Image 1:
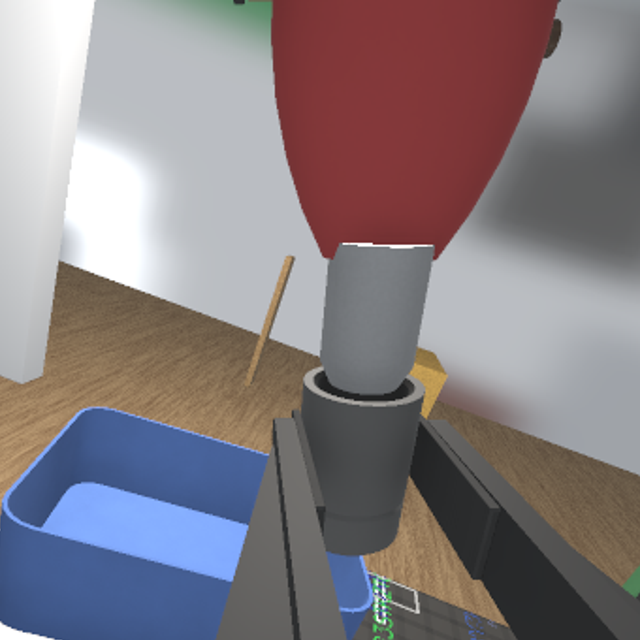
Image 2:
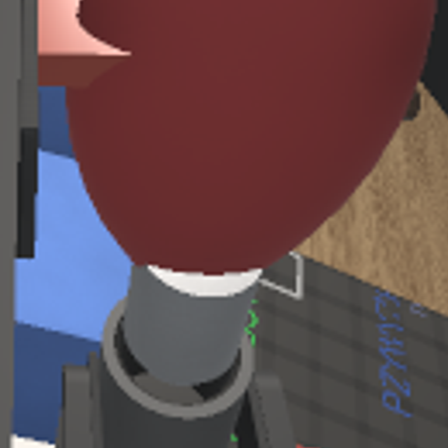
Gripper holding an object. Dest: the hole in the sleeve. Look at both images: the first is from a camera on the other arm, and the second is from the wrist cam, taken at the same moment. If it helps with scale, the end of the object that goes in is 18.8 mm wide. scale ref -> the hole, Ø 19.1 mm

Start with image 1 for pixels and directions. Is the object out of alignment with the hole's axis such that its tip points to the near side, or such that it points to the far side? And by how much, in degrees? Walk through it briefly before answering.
Tip at (363, 381)
50 mm back along its center line: (401, 91)
If it were straight, that would be at (401, 91)
The difference has a component of 0.1 px to the far side
At about 0.91 px/mm, that's 0.1 / 0.91 = 0.1 mm
Its back end leans asin(0.1 / 50) = 0° that way
So: 0°
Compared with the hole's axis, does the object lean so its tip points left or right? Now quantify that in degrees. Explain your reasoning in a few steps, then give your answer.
Tip at (363, 381)
50 mm back along its center line: (401, 91)
If it were straight, that would be at (401, 91)
The difference has a component of 0.0 px right
At about 6.35 px/mm, that's 0.0 / 6.35 = 0.0 mm
Its back end leans asin(0.0 / 50) = 0° that way
So: 0°
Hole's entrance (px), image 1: (363, 382)
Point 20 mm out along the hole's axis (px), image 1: (376, 283)
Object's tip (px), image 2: (177, 346)
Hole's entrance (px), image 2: (177, 346)
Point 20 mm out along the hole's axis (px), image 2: (193, 274)
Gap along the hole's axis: 0.2 mm
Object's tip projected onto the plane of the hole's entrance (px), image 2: (177, 346)
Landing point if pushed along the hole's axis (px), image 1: (363, 382)
